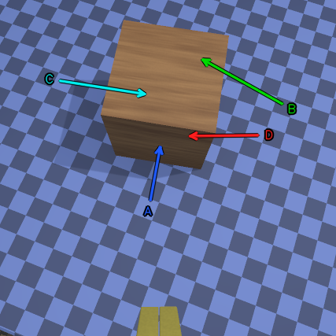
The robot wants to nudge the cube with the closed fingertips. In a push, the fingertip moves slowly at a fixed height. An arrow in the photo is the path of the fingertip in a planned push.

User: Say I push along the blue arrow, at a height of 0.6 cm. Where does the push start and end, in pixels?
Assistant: From (150, 200) to (160, 147)

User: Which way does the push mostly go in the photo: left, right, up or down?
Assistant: up

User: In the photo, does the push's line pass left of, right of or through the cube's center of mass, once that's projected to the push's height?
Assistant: Through it

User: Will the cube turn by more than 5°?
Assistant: No.
